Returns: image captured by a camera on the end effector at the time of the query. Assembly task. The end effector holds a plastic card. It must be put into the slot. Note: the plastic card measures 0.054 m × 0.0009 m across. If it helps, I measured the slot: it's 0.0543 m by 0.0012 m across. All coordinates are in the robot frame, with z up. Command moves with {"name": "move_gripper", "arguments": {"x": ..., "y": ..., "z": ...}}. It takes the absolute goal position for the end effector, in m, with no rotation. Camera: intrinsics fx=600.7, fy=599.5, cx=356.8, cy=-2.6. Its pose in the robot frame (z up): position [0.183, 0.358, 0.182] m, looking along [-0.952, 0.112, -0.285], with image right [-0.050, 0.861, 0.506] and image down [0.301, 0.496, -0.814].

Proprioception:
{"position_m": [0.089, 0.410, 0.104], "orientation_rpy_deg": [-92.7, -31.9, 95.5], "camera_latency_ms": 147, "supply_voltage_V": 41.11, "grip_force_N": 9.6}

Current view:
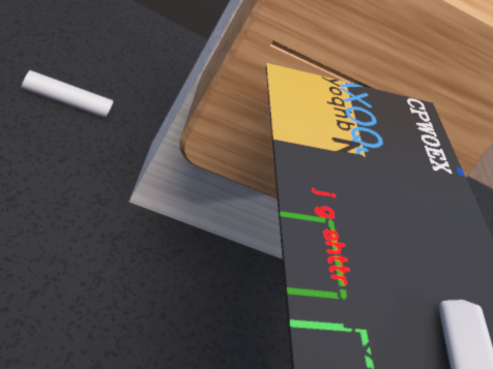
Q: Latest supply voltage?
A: 41.11 V
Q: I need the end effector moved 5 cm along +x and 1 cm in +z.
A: {"name": "move_gripper", "arguments": {"x": 0.139, "y": 0.410, "z": 0.114}}
